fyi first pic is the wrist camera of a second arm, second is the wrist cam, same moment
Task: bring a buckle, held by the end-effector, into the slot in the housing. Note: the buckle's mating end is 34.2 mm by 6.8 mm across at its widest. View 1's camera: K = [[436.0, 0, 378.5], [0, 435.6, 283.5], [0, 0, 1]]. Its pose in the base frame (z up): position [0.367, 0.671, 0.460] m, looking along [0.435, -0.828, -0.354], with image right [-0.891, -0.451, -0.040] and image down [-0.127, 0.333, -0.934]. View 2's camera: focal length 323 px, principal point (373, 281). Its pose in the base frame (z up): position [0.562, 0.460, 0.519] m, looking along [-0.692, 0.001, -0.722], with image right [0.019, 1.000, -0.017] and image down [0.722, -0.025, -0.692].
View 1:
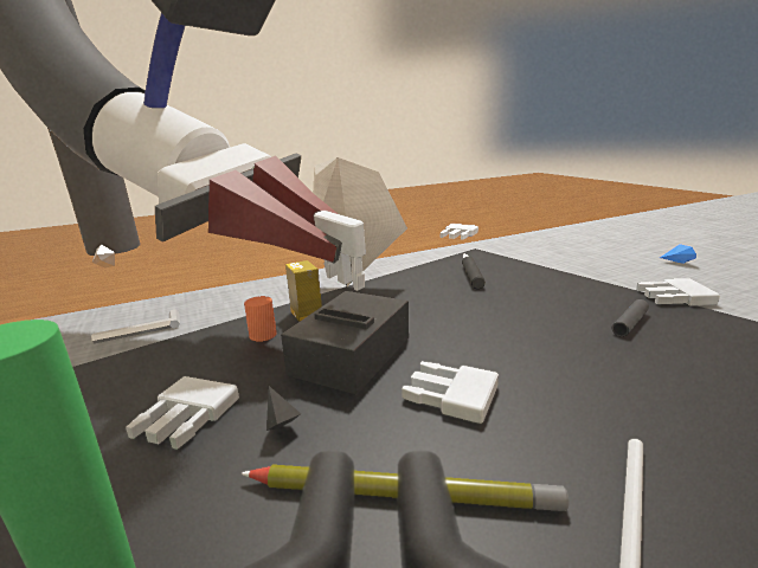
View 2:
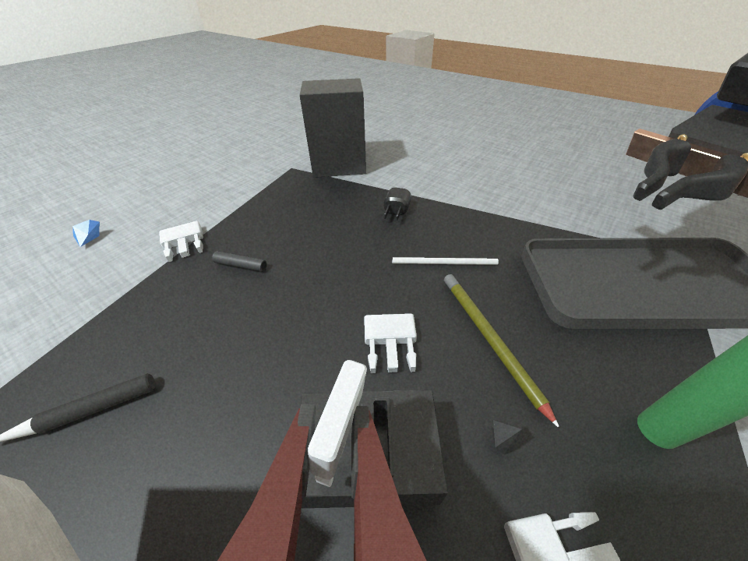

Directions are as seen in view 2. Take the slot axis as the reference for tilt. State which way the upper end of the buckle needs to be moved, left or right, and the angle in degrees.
Left, 8 degrees

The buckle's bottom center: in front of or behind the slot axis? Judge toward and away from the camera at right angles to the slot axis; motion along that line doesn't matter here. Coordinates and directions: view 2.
in front

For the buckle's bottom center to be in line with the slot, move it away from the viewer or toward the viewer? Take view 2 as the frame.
away

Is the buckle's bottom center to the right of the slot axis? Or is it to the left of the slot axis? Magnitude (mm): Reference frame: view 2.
left, 22.4 mm

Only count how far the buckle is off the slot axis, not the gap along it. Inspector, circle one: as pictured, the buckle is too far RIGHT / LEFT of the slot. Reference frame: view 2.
Left

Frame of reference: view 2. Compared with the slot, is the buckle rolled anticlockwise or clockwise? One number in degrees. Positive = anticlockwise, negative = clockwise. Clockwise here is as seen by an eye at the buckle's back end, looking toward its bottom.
-18

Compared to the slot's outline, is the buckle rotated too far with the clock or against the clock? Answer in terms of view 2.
with

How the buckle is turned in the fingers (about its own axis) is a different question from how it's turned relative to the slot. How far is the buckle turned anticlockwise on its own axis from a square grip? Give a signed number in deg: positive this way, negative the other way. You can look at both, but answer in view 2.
-18
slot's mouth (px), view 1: (343, 315)
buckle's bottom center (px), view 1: (345, 281)
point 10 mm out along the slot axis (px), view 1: (342, 300)
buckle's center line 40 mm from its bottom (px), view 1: (338, 225)
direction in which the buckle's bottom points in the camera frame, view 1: [0.07, 0.88, 0.48]
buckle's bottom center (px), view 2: (336, 448)
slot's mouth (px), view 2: (381, 433)
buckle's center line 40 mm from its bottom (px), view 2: (339, 409)
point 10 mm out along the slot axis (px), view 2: (381, 426)
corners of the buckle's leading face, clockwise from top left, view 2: (341, 414), (354, 419), (330, 487), (315, 481)
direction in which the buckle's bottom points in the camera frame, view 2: [-0.11, 0.71, 0.69]
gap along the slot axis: 13.4 mm
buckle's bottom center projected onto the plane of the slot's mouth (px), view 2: (339, 456)
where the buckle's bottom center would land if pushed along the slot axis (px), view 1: (346, 300)

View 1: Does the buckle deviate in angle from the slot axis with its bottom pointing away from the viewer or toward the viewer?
away
